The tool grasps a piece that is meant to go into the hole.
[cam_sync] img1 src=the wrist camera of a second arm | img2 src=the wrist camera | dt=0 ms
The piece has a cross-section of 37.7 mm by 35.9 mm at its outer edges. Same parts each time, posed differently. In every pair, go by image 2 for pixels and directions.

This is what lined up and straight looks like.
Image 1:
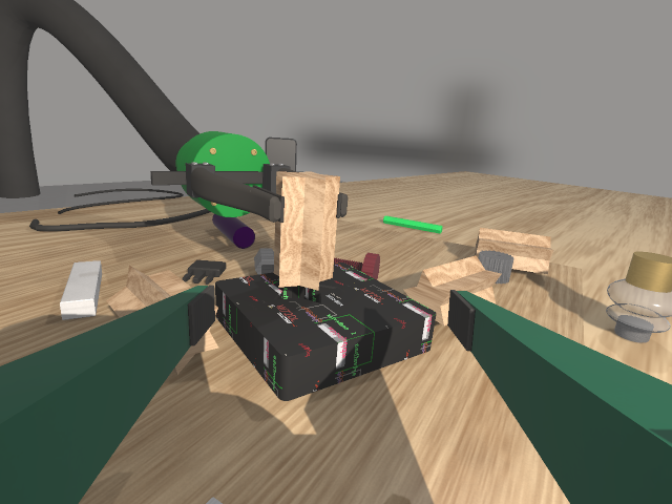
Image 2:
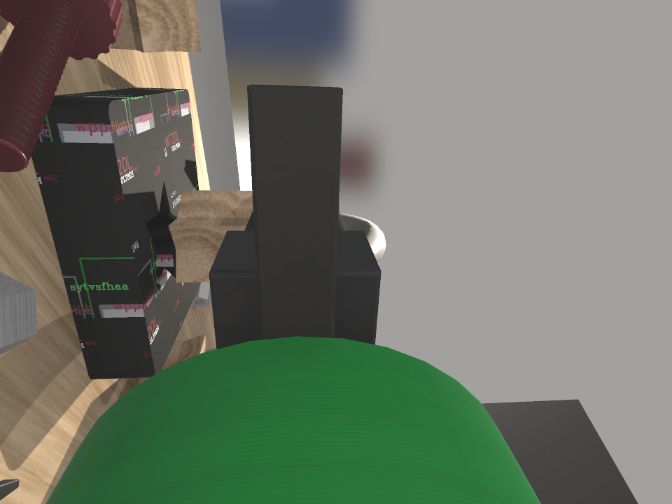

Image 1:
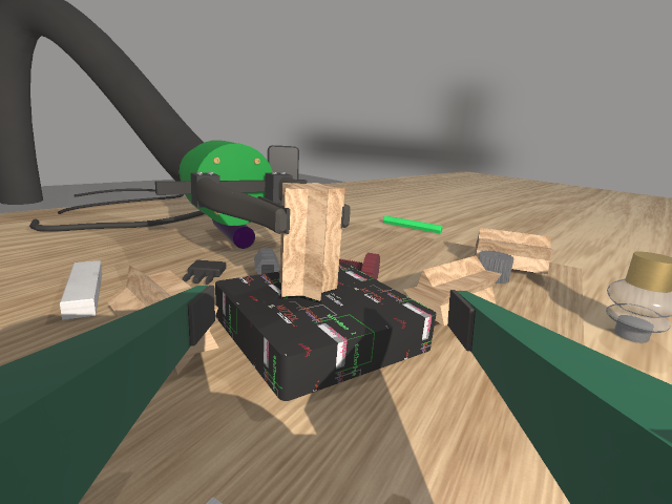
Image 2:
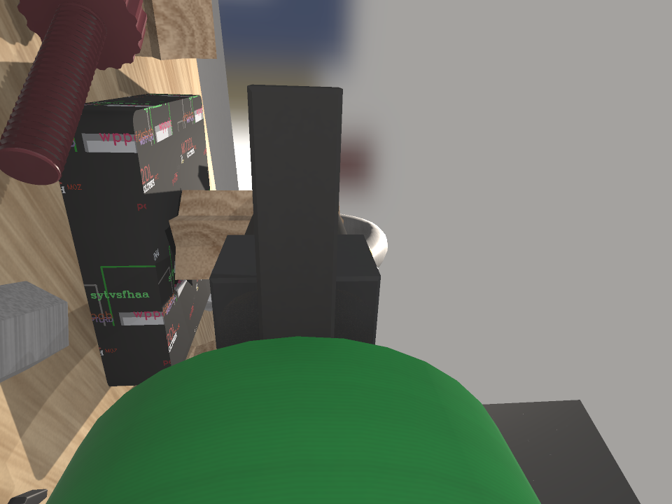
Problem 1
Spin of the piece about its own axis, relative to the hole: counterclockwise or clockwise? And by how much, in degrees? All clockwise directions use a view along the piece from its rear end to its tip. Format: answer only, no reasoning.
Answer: 5° clockwise
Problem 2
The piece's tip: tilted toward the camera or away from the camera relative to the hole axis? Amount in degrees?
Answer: 0°
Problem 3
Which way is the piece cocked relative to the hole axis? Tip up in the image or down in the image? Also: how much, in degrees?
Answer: 0°
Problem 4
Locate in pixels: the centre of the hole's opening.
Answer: (182, 245)
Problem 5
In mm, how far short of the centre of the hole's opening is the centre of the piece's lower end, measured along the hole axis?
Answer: 0.1 mm

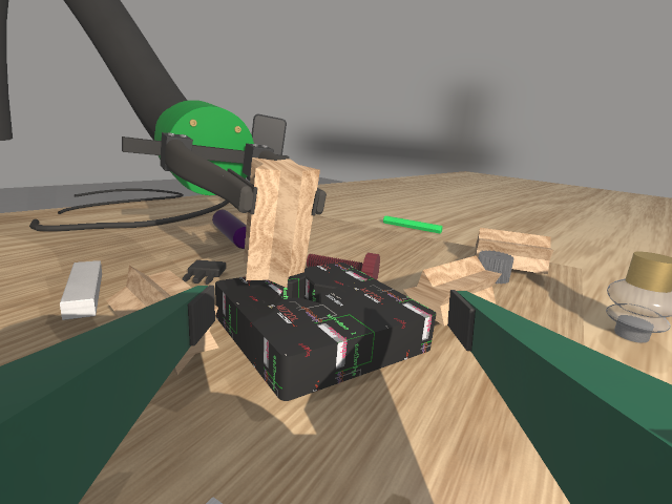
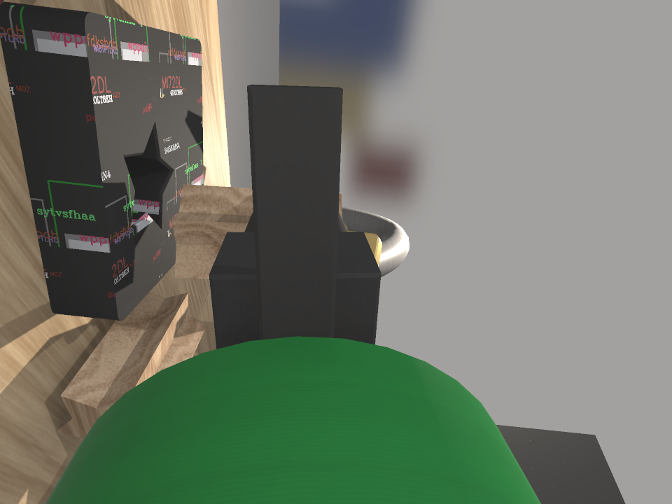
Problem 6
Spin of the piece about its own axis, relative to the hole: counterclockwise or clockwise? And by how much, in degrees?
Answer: 0°
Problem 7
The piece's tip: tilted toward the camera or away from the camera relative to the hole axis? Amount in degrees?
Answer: 8° toward
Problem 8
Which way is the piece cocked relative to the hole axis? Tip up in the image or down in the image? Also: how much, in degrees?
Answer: 4° down
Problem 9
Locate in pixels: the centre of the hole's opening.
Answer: (150, 182)
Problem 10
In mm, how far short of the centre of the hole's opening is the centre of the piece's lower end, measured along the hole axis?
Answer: 13.1 mm

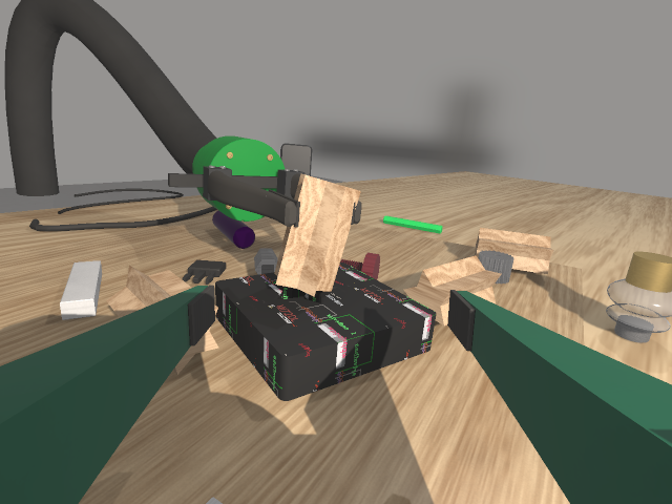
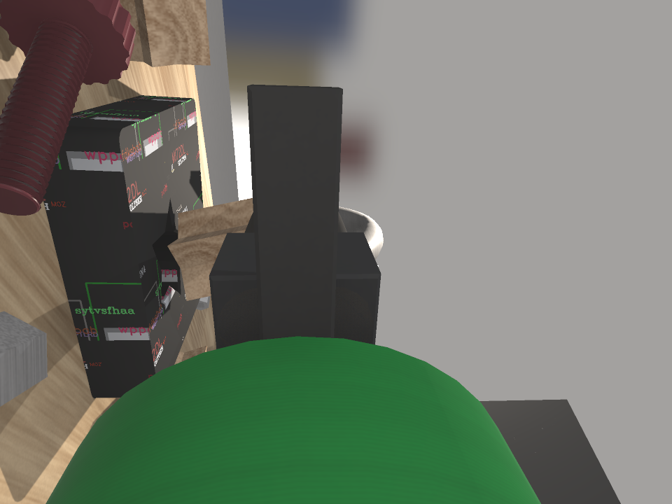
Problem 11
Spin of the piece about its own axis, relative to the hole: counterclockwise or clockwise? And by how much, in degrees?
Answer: 6° clockwise
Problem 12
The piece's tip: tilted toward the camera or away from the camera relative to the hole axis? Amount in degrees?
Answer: 6° away
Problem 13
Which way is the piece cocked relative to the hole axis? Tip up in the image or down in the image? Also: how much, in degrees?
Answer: 13° down
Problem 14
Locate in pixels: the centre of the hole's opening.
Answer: (171, 256)
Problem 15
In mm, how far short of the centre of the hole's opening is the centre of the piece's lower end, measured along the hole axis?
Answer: 5.3 mm
